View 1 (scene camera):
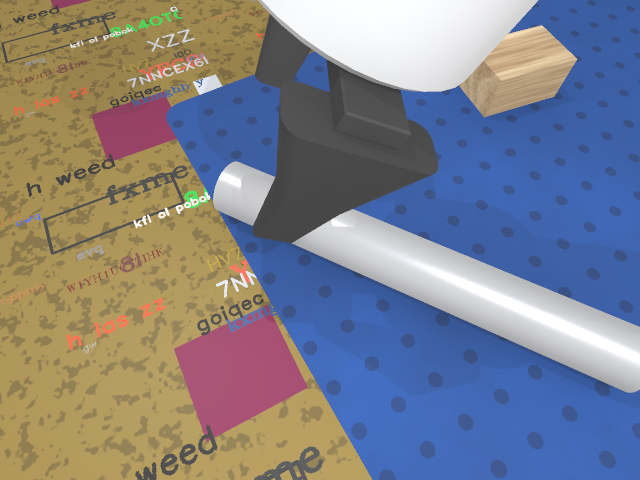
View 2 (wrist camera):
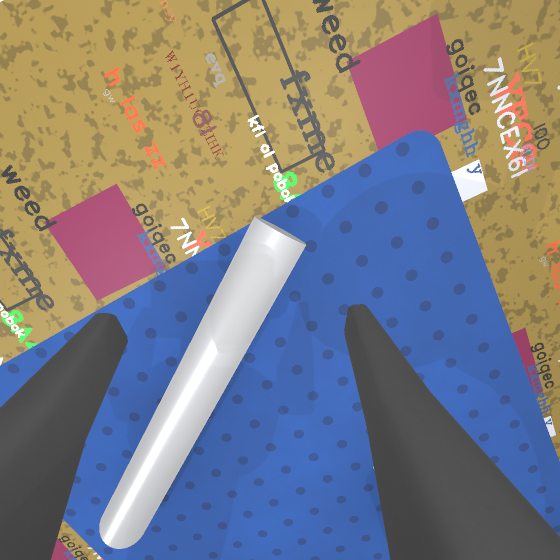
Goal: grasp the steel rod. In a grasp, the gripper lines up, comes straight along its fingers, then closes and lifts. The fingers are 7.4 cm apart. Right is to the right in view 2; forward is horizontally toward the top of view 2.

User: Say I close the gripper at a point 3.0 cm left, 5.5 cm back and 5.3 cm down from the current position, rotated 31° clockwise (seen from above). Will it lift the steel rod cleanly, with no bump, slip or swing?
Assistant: Yes.
